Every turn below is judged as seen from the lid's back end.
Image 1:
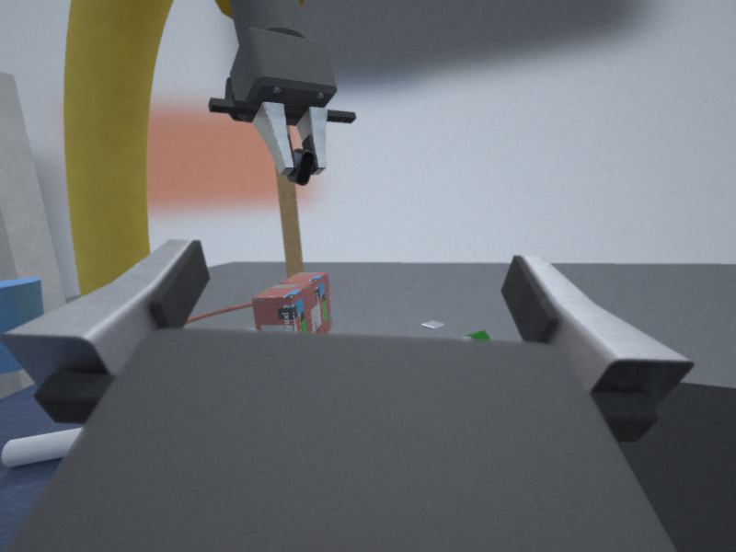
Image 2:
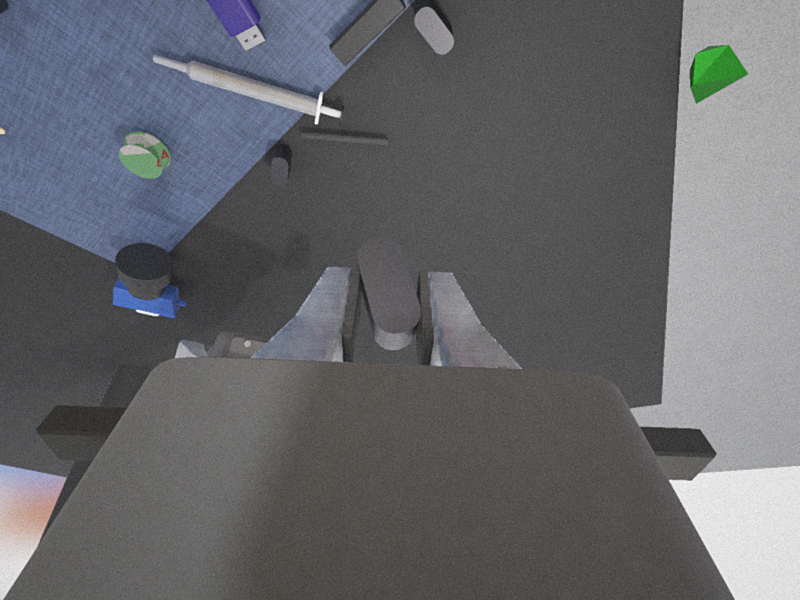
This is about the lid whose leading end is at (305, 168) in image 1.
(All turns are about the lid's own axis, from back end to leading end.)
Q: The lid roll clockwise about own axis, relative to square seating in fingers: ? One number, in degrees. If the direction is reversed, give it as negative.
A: -17.2
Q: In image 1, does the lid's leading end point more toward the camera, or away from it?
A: toward
